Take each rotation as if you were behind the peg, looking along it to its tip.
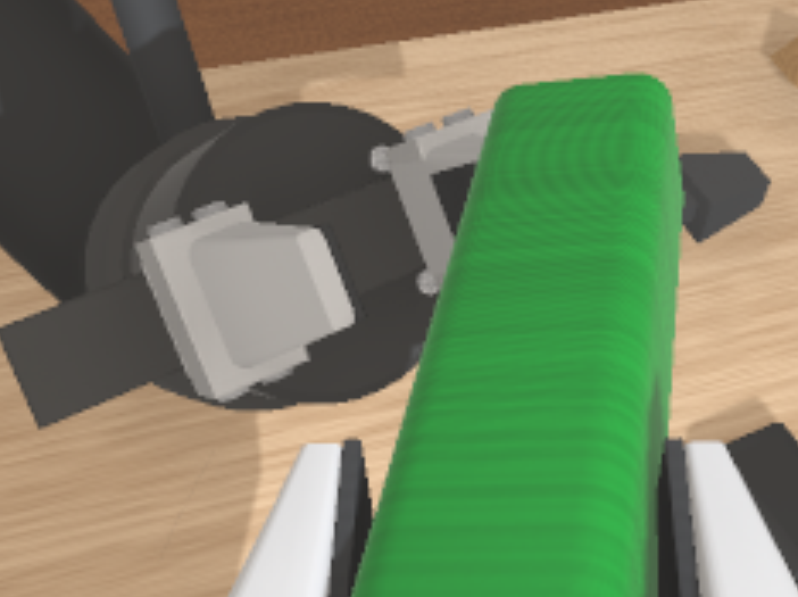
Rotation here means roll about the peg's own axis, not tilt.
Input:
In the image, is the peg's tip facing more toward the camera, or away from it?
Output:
away
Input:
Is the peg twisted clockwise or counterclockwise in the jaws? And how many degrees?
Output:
counterclockwise, 10°
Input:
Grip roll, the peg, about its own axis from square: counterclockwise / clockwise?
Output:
counterclockwise
